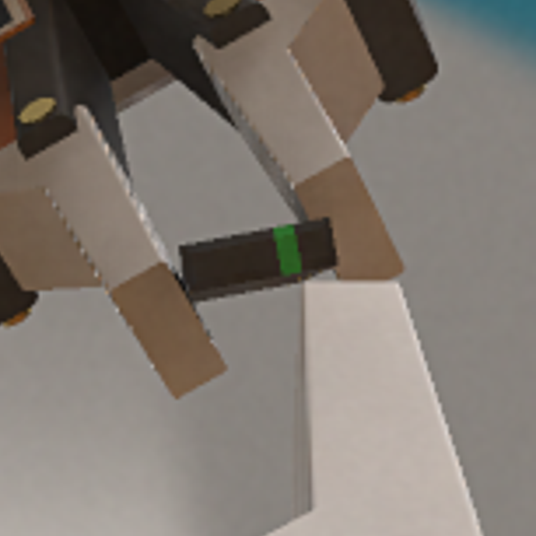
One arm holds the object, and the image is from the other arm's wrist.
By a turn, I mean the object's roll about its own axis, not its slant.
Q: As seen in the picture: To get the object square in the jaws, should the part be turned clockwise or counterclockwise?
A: counterclockwise
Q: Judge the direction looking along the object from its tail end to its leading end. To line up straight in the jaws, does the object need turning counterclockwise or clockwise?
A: clockwise
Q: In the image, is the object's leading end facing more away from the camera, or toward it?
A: toward
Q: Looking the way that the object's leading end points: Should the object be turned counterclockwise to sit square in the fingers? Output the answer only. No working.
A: no
